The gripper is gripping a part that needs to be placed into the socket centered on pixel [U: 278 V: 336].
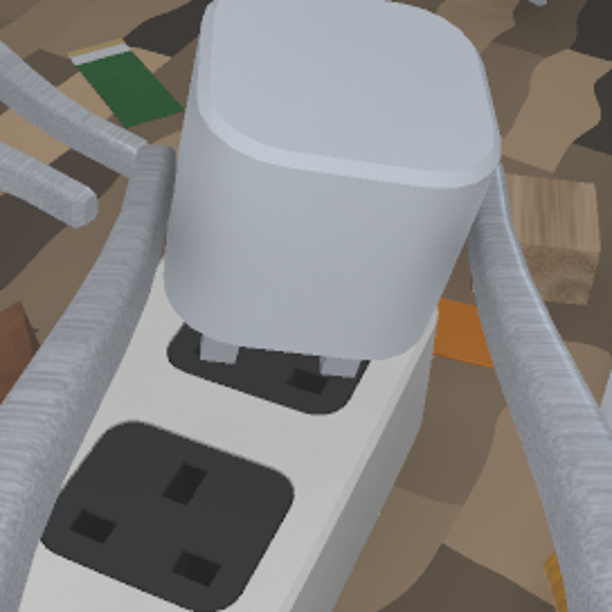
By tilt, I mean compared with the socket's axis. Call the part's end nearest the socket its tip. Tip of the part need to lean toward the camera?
Yes
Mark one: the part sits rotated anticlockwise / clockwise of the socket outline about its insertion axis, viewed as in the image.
anticlockwise
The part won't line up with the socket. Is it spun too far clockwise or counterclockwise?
It's spun 24.7° too far counterclockwise.
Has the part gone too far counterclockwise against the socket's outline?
Yes
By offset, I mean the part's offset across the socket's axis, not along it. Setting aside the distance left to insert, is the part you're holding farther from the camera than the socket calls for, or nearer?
Nearer
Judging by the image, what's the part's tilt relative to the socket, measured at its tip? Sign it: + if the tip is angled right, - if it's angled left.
-10.2°
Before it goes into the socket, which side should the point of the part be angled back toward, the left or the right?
It should be angled back toward the right.
